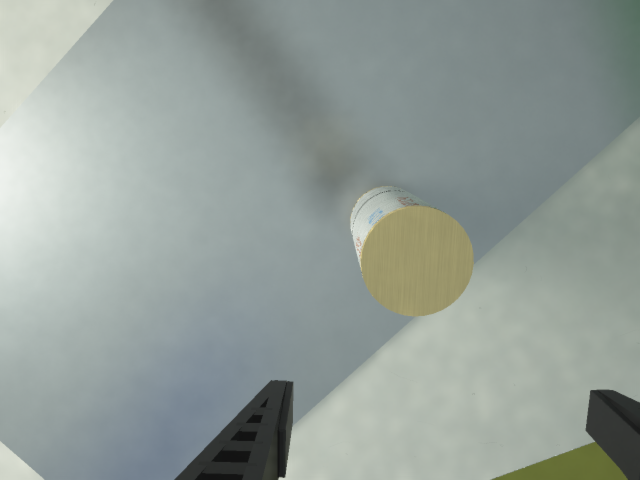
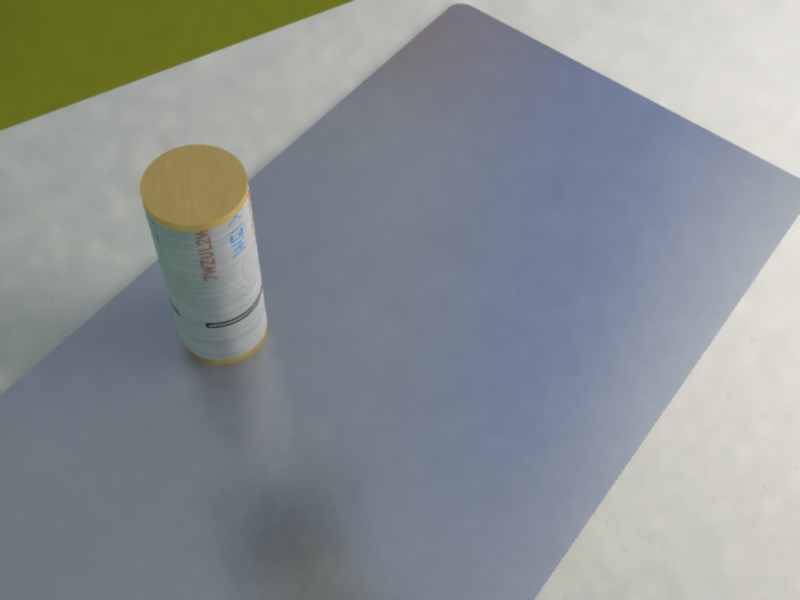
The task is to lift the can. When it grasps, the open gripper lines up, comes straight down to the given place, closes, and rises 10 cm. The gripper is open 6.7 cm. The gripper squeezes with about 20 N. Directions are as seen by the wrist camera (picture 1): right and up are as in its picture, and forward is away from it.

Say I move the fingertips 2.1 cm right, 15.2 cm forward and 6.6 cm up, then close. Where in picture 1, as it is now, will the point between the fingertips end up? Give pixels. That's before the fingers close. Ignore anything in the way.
(412, 186)

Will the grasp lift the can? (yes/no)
no
